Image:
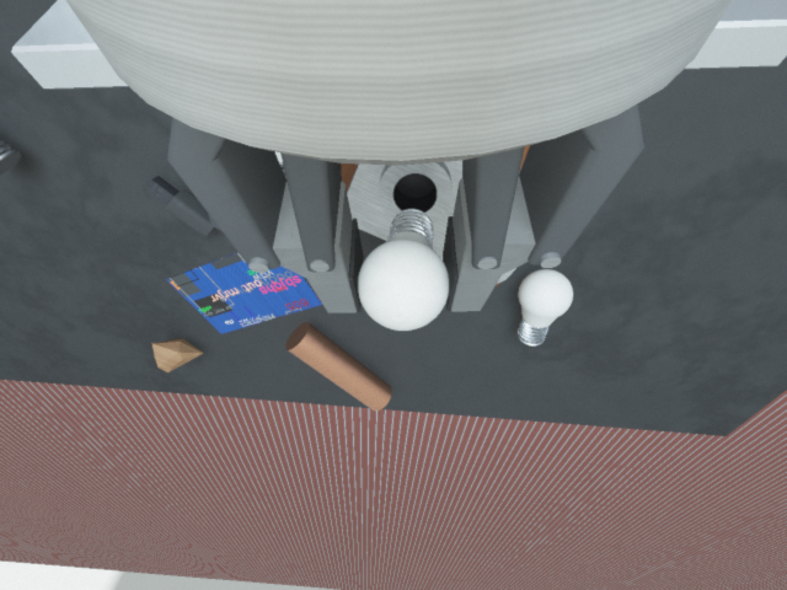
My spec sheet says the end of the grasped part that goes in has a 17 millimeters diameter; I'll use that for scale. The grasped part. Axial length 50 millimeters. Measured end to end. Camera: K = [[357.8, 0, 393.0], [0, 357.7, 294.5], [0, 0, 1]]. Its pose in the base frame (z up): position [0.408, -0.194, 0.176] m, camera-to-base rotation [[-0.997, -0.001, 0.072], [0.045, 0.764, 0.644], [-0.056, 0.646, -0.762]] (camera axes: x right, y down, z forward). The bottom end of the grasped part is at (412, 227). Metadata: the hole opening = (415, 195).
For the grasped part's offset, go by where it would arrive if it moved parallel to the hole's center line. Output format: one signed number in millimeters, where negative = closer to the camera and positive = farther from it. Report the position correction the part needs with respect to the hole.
-5.4
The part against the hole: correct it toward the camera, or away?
toward the camera
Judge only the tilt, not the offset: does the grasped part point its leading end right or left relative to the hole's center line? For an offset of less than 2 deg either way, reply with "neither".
right
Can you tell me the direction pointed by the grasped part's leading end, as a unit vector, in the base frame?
[-0.06, -0.02, -1.00]
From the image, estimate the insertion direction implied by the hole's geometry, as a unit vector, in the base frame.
[0.00, 0.00, -1.00]
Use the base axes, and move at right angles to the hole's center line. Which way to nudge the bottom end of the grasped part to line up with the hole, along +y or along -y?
-y
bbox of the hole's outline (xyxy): [392, 173, 437, 215]
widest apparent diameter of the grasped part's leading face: 39 px
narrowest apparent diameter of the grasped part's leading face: 34 px
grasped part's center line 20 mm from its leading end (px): (407, 257)
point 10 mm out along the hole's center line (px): (414, 205)
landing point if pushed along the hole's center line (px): (412, 206)
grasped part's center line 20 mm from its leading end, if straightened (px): (411, 256)
